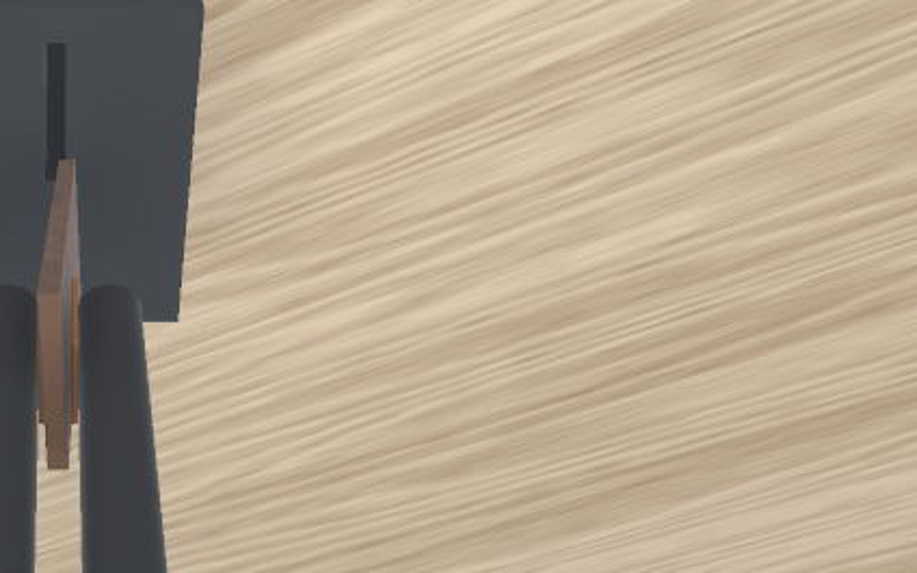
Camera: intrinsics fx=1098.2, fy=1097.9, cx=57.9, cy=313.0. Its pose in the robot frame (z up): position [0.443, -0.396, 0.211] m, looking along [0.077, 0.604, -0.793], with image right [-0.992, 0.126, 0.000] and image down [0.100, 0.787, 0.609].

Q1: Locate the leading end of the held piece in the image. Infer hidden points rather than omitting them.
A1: [70, 226]
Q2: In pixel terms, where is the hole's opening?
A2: [56, 114]
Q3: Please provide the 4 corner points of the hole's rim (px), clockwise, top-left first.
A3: [44, 43], [67, 43], [66, 180], [45, 180]
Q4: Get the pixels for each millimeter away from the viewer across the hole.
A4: 4.9
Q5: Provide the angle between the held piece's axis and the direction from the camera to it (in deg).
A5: 19
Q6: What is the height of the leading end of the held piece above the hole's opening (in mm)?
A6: 5.6
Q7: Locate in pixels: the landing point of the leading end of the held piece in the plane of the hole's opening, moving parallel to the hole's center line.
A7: [70, 211]
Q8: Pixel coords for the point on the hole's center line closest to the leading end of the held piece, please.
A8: [56, 129]
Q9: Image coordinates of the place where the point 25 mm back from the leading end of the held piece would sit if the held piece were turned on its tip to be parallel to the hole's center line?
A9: [71, 305]
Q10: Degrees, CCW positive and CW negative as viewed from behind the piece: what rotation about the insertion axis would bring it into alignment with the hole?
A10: -3°
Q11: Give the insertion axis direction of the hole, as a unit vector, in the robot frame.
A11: [0.00, 0.00, -1.00]
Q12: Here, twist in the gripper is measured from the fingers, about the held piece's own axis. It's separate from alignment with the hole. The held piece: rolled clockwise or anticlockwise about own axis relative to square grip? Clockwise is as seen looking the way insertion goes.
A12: anticlockwise
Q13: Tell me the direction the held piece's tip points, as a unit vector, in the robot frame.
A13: [-0.01, 0.25, -0.97]
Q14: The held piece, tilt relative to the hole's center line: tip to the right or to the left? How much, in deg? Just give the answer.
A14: 2° right
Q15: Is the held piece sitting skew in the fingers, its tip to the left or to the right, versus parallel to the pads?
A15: right
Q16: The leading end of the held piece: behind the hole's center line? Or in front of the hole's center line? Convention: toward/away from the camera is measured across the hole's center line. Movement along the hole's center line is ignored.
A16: behind
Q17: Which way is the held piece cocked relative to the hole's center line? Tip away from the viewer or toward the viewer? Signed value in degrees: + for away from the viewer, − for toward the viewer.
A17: 14
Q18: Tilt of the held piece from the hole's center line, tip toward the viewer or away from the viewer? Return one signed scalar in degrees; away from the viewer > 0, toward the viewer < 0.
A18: 14
